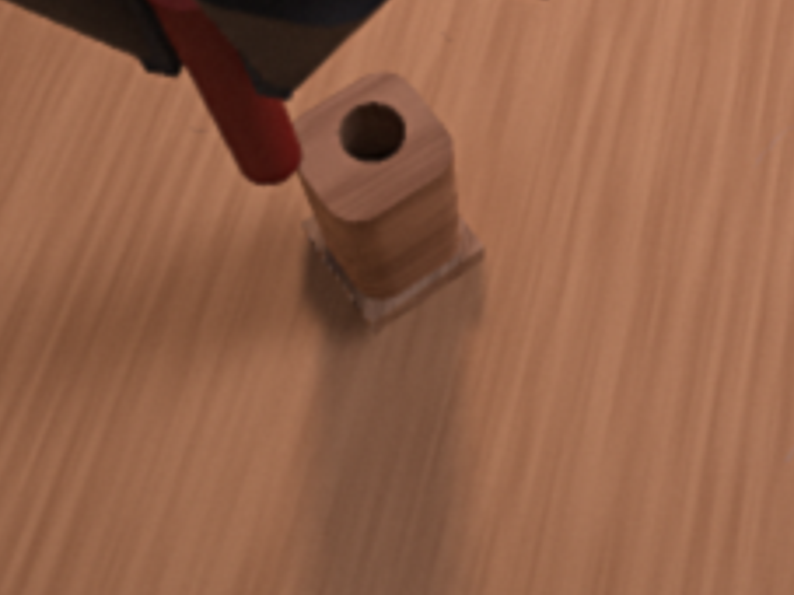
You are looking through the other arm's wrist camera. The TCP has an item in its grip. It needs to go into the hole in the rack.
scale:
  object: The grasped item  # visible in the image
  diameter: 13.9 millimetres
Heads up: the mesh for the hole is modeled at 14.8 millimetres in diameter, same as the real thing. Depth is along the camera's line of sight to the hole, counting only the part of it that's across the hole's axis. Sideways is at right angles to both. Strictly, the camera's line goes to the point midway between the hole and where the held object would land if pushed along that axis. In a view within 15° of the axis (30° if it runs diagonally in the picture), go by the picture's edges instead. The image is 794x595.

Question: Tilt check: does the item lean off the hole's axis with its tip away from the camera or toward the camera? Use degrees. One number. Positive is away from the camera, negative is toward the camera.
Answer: 0
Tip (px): (269, 156)
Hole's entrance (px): (372, 132)
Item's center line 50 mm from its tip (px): (213, 31)
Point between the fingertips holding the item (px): (226, 62)
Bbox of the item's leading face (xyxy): [236, 127, 302, 186]
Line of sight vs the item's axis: 28°
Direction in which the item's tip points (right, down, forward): [-0.02, 0.39, 0.92]
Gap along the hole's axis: 0.9 mm
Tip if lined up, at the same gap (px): (371, 130)
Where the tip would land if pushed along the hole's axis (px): (270, 158)
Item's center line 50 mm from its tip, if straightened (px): (212, 30)
